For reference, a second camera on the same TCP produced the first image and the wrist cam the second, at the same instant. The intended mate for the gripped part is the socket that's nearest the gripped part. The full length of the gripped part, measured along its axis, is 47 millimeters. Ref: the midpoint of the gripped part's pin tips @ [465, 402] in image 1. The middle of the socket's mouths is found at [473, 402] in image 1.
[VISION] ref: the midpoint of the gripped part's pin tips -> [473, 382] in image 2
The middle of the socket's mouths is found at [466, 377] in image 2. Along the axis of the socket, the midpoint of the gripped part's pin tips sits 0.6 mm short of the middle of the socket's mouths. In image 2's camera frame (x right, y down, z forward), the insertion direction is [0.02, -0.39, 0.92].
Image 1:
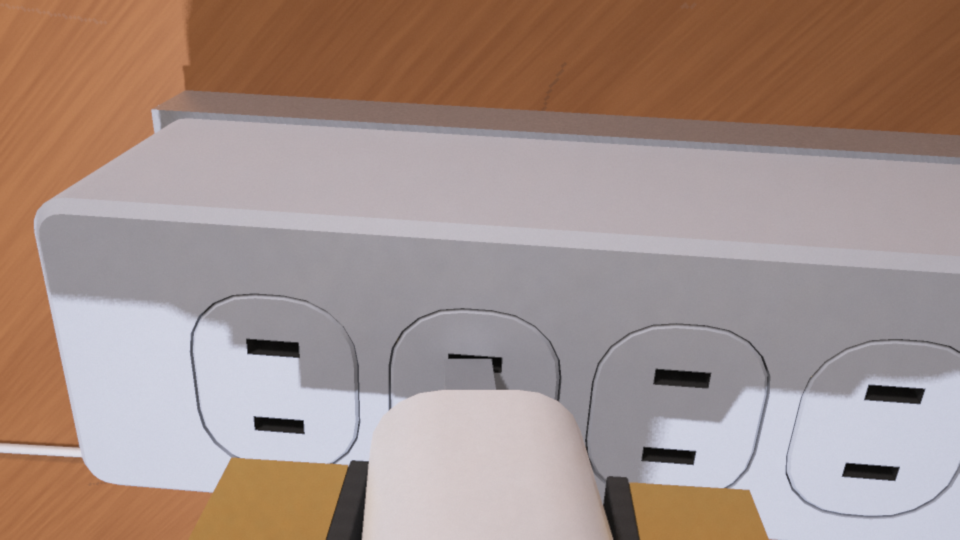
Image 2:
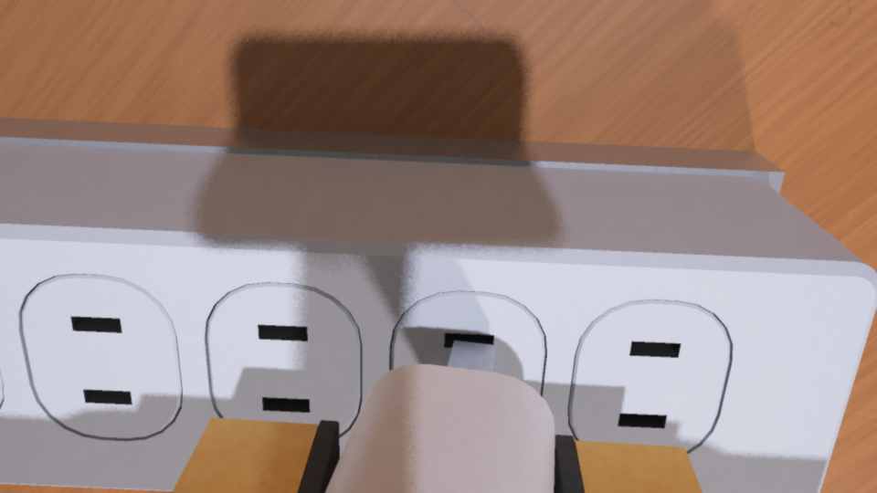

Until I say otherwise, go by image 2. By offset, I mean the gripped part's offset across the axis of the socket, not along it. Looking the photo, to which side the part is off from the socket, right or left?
Right
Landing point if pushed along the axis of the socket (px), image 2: [473, 380]
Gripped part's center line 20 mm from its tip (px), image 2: [454, 470]
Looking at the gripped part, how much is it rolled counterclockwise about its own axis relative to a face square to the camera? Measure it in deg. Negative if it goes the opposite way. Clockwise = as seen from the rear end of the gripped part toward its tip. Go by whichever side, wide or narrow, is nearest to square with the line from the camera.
6.5
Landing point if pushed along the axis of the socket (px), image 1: [466, 400]
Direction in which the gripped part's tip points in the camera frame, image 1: [-0.07, -0.42, 0.90]
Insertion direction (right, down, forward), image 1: [0.07, -0.43, 0.90]
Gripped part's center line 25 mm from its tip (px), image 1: [477, 533]
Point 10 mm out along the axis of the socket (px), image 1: [466, 448]
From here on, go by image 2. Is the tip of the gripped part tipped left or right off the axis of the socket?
Right
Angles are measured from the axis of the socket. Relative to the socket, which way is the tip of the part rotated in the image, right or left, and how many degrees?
Right, 8.2 degrees
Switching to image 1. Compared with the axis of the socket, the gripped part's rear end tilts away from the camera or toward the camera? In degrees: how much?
Toward, 1.3°
